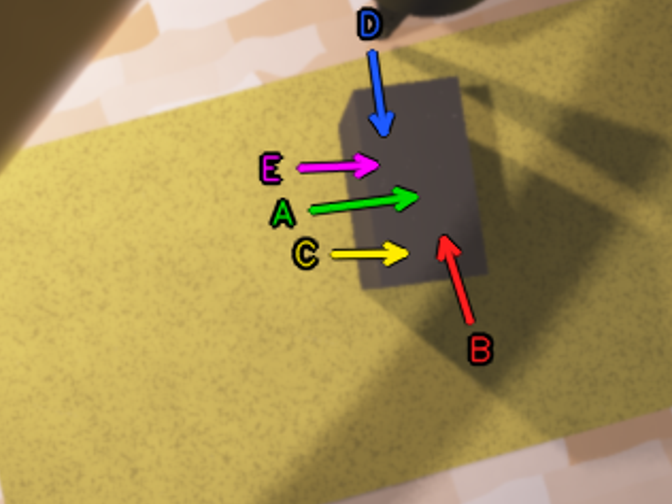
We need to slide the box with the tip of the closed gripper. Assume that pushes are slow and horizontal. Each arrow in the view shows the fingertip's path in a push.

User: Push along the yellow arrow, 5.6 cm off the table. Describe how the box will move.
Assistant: It slides, and turns counterclockwise by about 15° (seen from above).
